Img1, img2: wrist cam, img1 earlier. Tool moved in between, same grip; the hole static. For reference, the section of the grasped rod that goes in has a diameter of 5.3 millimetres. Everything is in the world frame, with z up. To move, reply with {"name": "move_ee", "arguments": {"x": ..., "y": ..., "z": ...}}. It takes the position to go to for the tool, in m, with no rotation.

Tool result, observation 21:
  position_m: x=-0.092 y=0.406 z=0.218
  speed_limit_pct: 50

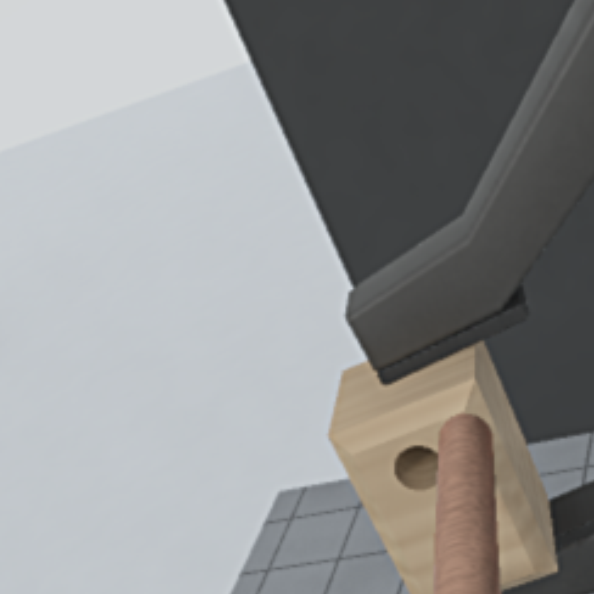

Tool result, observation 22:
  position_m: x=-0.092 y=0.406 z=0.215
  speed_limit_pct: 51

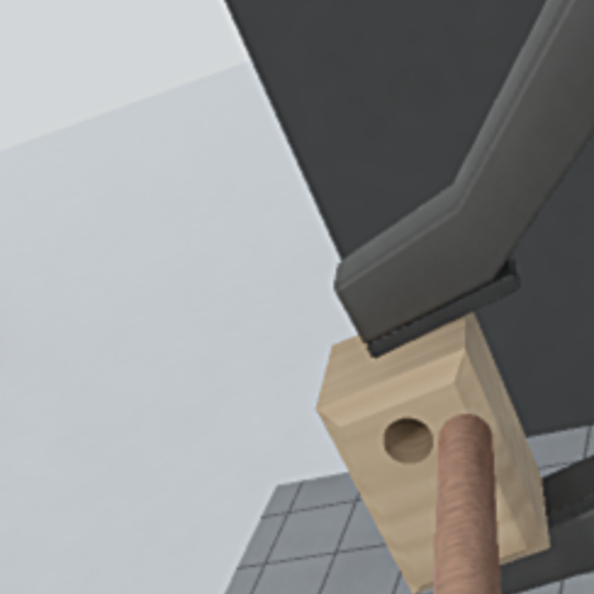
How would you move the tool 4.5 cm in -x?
{"name": "move_ee", "arguments": {"x": -0.137, "y": 0.406, "z": 0.215}}
